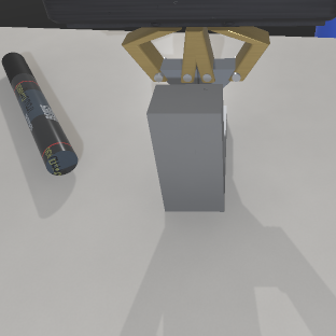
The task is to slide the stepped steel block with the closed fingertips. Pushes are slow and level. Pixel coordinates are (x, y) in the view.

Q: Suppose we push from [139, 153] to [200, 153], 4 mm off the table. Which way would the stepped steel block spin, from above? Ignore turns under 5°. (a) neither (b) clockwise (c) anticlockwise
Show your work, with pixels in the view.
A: In the view, it goes mostly right.
The center of mass is at [195, 147]. Projected to the push's height, it's at [197, 171].
The push's line passes above the center of mass.
Pushing right, above the center of mass, turns it clockwise.
Answer: b
